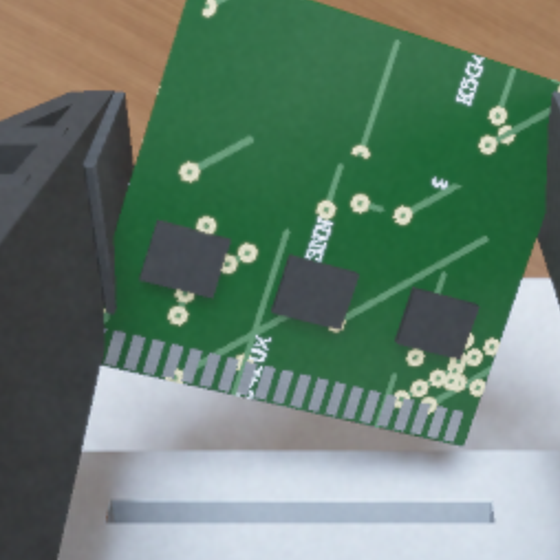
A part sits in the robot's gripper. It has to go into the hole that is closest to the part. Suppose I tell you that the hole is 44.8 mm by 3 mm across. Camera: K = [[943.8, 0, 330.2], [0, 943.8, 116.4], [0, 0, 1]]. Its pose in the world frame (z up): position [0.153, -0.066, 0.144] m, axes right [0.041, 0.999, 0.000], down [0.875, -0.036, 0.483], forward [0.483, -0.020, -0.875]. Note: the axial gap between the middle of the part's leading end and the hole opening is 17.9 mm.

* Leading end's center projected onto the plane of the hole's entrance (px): [282, 515]
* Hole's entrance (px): [301, 511]
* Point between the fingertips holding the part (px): [338, 163]
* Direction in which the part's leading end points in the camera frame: [-0.31, 0.95, 0.09]
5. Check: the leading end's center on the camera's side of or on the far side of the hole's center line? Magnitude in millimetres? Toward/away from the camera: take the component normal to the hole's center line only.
Camera's side, 1 mm
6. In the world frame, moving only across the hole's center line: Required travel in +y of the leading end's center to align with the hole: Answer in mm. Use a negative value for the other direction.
2
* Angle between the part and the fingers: 112 deg
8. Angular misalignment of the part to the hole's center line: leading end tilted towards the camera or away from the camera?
Towards
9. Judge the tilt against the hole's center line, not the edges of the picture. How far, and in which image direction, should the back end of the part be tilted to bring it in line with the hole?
19° to the left
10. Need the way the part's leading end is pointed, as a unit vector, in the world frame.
[0.86, -0.34, 0.38]
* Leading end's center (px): [278, 403]
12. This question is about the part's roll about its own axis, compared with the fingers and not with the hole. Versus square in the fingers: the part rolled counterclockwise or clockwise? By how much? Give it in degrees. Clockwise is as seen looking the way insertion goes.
Counterclockwise, 12 deg
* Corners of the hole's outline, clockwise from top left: [111, 500], [491, 500], [495, 521], [106, 521]
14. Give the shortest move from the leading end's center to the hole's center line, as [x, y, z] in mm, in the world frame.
[0.1, 2.2, -0.7]
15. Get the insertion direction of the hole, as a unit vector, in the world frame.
[1.00, -0.04, 0.00]
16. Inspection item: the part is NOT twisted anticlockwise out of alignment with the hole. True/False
False
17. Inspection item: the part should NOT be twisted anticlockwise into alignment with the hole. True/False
True
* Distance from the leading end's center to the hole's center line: 2 mm
